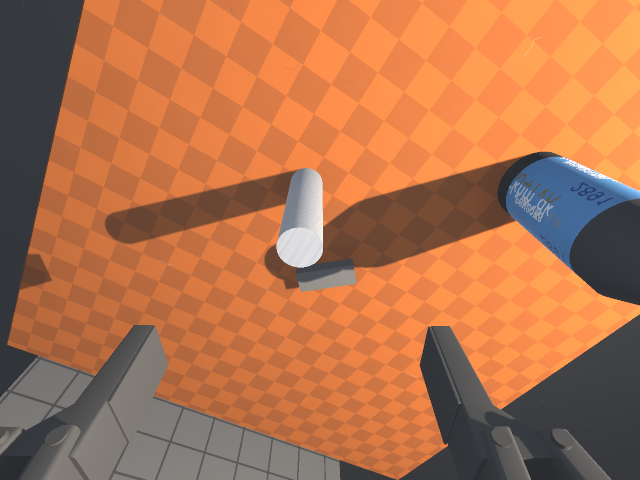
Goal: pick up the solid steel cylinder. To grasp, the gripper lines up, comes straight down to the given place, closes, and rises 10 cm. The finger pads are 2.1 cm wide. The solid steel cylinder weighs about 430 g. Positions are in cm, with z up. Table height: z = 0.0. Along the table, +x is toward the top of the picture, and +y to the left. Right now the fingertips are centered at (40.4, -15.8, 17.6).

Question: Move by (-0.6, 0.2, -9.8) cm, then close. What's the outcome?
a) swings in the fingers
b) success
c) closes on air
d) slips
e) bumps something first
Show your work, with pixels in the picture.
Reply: Open fingertips: (224, 232) and (377, 233)
Their height above the table: 7.8 cm
Way in: clear.
The fingers overlap it by 2.5 cm from their tips.
Width at the pads: 2.5 cm
Once gripped, the pads press on it head-on.
Weight: about 430 g
Center of mass: (303, 209), 0.5 cm horizontally from the middle of where it's gripped
The pads can hold that.
Answer: b
